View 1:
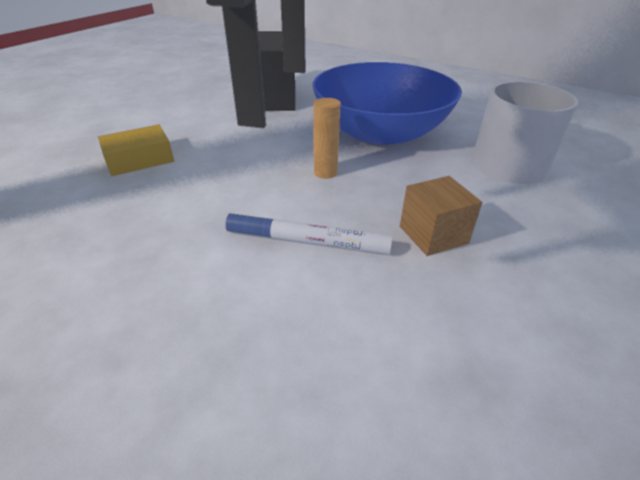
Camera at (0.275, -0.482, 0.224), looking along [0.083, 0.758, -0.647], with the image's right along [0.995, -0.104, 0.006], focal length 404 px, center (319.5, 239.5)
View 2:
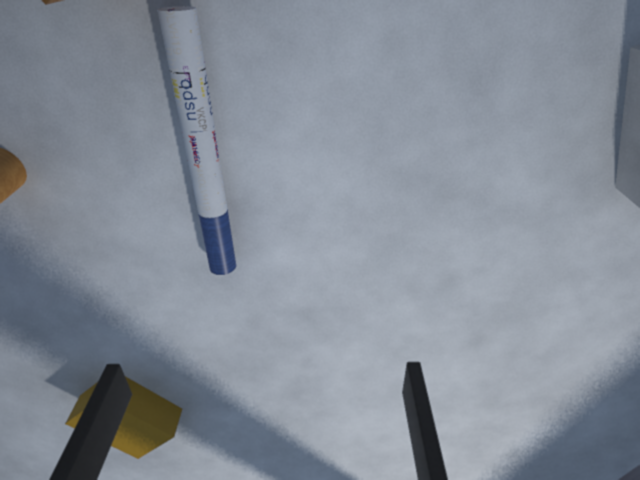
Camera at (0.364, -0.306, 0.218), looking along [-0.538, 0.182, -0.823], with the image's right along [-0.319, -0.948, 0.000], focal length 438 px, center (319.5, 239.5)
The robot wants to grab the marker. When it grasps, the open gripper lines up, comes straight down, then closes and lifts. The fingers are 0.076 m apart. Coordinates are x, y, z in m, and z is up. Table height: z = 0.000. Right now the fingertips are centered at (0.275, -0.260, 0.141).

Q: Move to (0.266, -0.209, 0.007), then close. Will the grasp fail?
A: No.

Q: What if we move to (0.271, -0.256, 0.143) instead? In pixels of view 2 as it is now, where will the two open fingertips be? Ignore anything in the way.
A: (119, 398) and (392, 396)

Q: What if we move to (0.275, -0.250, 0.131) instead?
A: (109, 357) and (364, 355)
